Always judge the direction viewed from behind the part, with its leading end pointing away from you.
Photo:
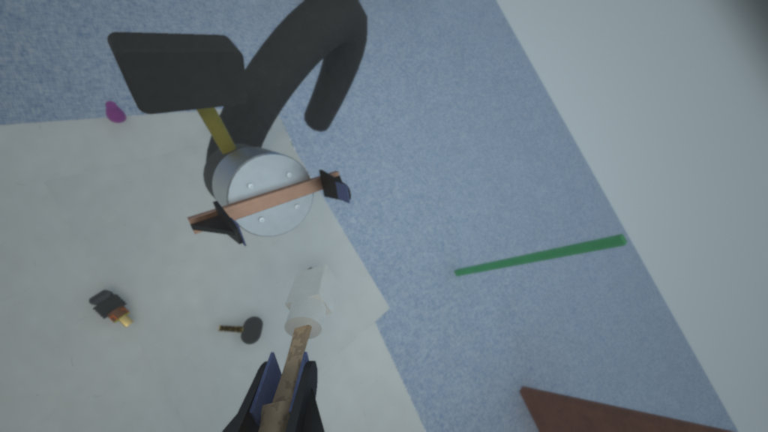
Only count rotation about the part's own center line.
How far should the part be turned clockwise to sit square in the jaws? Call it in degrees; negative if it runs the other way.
+22
